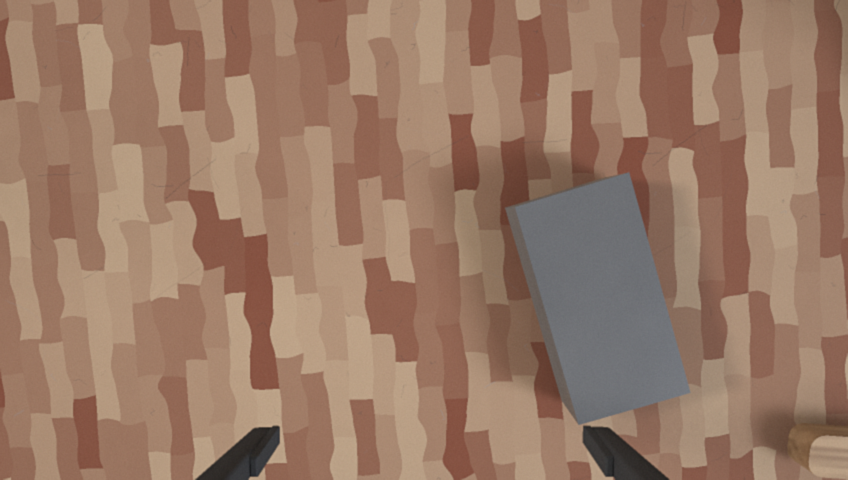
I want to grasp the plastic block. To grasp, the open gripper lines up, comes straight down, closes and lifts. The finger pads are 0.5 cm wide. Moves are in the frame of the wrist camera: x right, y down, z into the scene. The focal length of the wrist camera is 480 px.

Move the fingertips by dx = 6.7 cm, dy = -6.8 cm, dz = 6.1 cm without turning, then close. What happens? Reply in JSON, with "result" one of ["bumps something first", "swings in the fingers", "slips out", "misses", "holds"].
{"result": "holds"}
